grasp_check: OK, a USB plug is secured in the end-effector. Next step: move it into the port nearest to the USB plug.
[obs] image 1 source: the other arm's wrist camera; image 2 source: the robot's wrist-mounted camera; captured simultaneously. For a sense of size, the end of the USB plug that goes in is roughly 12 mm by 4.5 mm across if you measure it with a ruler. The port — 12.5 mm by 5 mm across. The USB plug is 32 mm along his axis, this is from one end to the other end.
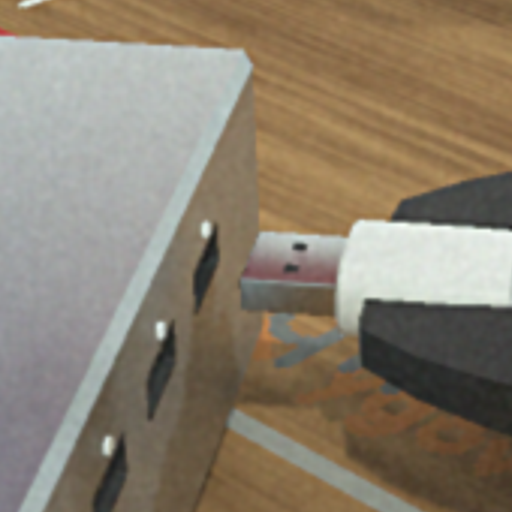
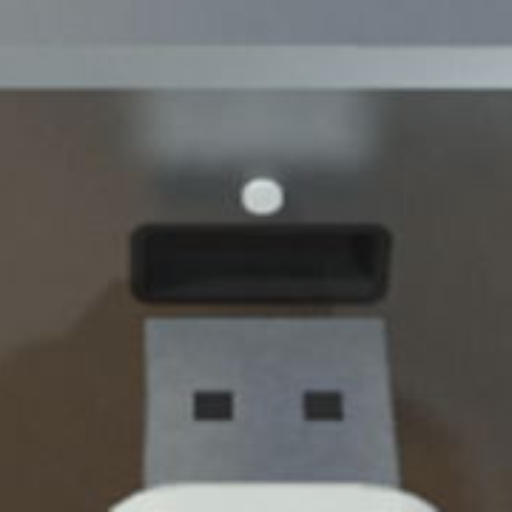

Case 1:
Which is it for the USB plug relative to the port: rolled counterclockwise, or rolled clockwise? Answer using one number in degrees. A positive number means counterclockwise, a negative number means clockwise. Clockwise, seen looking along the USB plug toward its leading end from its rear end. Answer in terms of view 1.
0
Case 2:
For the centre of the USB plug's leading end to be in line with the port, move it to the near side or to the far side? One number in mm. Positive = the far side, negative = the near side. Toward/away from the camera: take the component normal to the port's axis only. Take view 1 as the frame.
+0.1
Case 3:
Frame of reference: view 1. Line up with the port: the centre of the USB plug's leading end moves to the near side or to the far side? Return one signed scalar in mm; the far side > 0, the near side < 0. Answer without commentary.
+0.1
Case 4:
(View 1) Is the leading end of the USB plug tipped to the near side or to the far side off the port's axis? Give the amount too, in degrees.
0°
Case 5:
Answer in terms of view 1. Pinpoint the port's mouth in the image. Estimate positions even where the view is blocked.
(206, 268)
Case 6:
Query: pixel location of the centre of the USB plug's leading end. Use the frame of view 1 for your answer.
(250, 270)
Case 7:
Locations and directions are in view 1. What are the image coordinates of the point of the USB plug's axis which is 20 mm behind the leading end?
(413, 281)
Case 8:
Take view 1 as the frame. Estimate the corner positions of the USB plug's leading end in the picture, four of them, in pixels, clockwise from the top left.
(259, 230), (260, 262), (240, 311), (239, 279)
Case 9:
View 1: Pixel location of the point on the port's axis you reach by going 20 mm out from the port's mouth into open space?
(368, 279)
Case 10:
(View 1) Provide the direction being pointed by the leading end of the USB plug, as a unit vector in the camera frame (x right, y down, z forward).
[-0.99, -0.07, 0.11]
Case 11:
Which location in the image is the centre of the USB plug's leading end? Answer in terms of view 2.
(263, 344)
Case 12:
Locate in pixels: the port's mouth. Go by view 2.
(259, 264)
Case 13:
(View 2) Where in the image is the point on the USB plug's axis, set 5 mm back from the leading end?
(266, 424)
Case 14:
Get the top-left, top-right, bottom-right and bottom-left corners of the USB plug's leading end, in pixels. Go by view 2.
(145, 314), (383, 314), (378, 373), (145, 372)
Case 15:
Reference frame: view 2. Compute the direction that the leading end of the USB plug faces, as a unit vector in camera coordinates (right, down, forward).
[0.01, -0.59, 0.80]
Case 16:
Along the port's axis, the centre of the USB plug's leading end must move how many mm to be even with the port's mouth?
5.5 mm
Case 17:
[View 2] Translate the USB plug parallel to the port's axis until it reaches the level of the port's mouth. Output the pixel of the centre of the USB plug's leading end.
(259, 263)
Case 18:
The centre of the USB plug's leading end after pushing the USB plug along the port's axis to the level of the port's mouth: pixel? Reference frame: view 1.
(206, 267)
